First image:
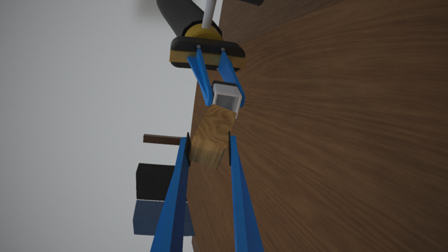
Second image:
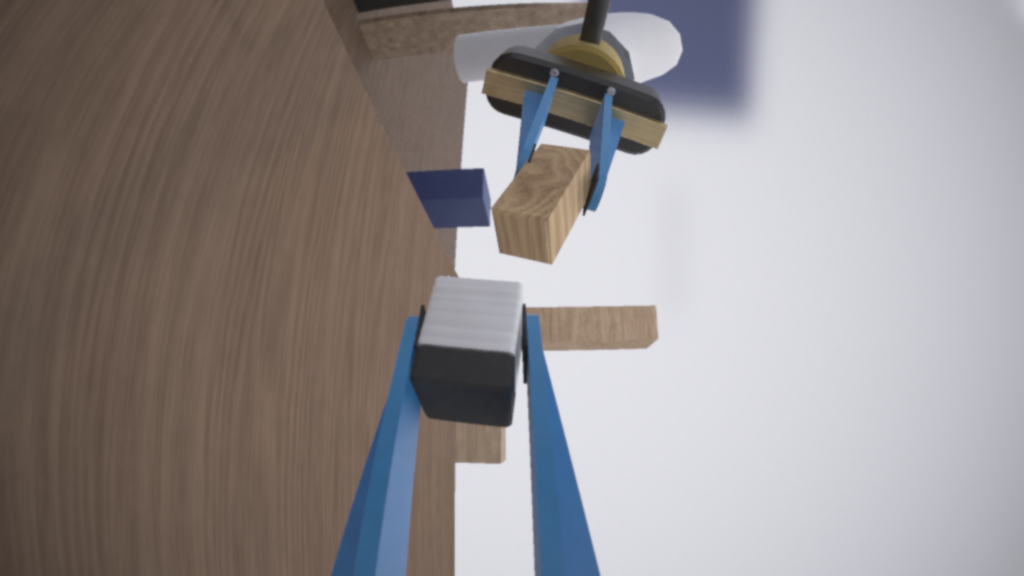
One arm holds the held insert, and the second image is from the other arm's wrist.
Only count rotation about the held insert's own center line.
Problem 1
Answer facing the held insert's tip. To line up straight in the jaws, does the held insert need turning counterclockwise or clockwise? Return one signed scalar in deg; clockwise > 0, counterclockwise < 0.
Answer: 19
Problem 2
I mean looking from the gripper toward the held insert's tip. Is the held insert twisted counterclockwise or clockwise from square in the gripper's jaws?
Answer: Clockwise
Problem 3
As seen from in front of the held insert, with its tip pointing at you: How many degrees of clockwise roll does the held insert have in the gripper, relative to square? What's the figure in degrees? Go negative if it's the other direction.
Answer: -19
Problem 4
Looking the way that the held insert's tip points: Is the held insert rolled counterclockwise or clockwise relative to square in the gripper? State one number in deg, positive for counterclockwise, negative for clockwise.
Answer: -19
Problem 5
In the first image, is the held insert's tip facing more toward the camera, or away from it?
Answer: Away
